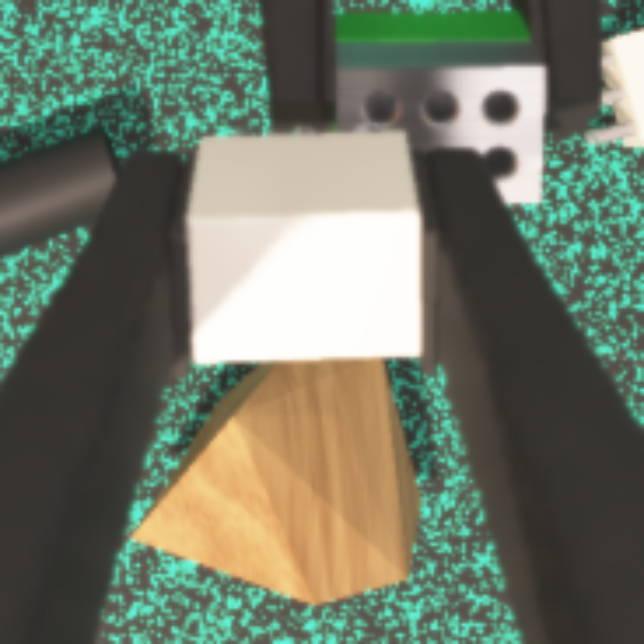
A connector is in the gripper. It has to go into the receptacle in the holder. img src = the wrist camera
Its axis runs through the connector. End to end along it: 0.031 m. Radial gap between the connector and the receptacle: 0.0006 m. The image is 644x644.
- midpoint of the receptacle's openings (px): [440, 137]
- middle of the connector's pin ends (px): [304, 165]
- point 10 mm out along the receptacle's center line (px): [448, 169]
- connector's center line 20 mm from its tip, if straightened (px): [304, 238]
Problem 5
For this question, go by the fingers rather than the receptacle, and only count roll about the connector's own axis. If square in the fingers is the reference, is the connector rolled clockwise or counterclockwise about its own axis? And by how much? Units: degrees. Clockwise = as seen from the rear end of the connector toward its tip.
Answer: 1 degree counterclockwise
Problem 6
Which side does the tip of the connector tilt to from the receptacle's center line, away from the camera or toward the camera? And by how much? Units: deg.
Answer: 0 degrees
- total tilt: 0 degrees
